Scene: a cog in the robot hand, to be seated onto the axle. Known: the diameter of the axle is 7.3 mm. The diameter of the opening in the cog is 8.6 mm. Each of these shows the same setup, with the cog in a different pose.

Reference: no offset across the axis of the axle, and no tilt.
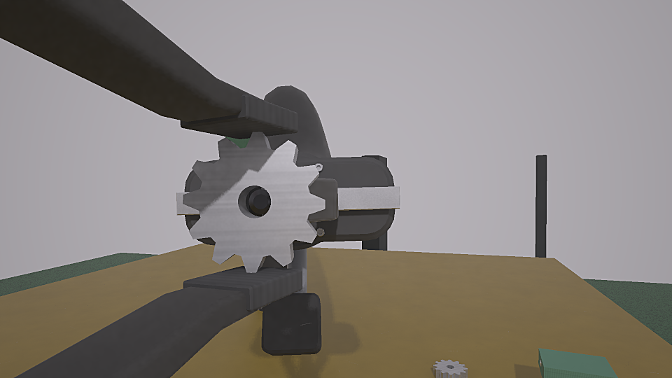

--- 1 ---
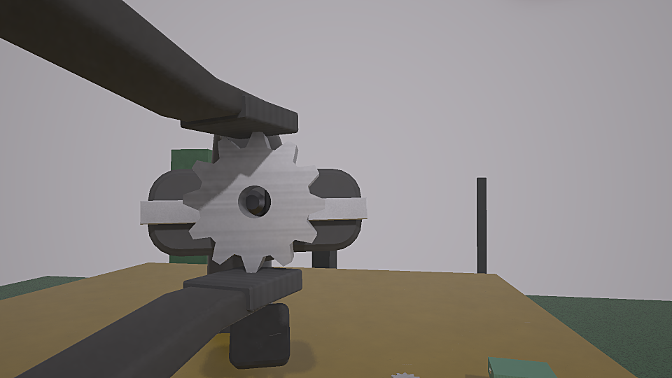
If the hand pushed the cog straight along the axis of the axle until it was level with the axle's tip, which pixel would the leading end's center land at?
(260, 202)

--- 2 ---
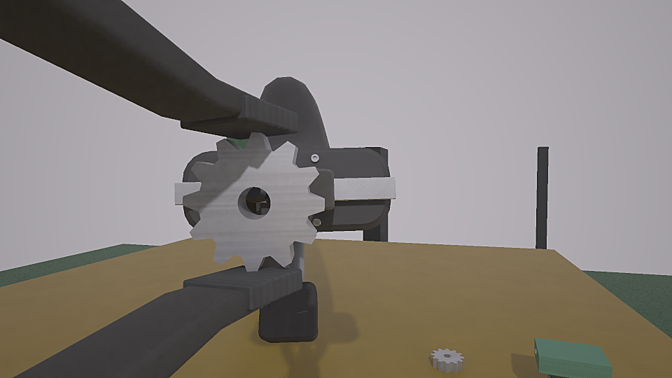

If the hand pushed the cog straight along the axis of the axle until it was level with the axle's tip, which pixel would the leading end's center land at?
(262, 200)

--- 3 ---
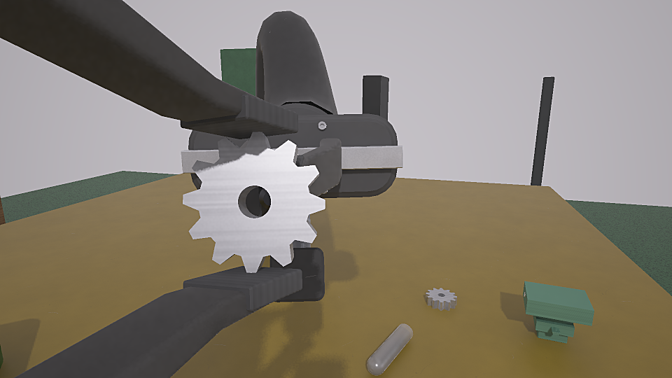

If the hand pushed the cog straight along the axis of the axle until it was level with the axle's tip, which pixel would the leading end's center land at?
(262, 198)

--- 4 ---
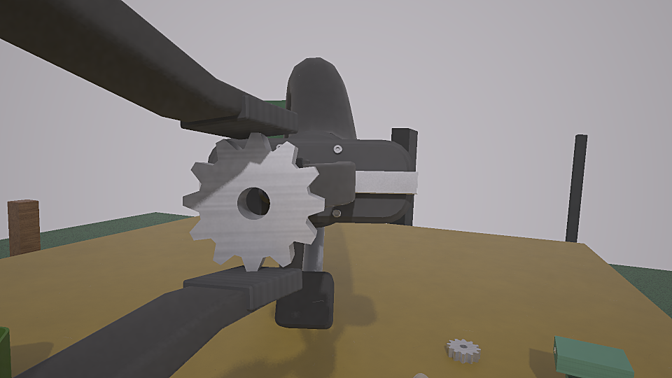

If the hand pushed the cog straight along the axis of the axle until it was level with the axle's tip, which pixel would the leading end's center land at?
(263, 199)

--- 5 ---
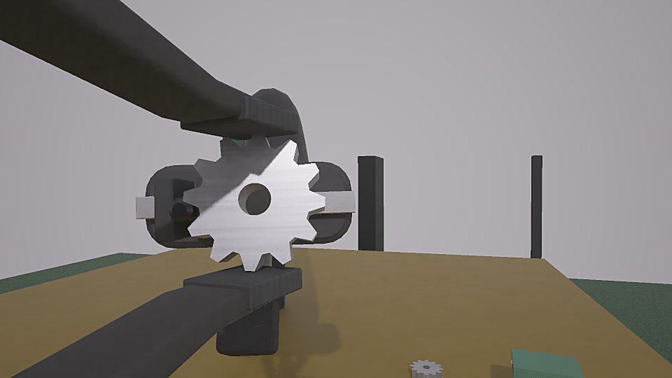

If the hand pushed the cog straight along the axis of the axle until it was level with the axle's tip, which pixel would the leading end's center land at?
(263, 204)

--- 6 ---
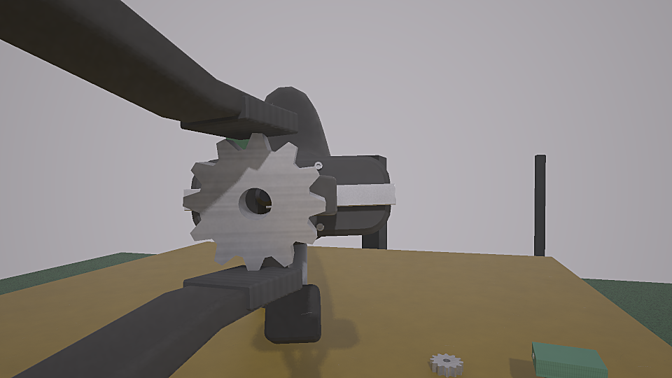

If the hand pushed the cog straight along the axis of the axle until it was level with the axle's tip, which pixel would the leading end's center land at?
(266, 199)

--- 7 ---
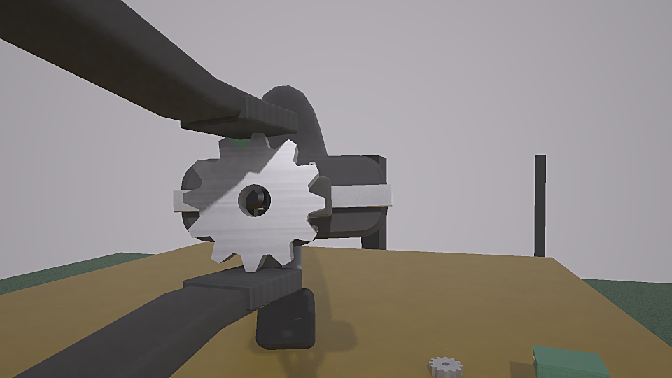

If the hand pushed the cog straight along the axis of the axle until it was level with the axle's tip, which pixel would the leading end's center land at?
(263, 202)
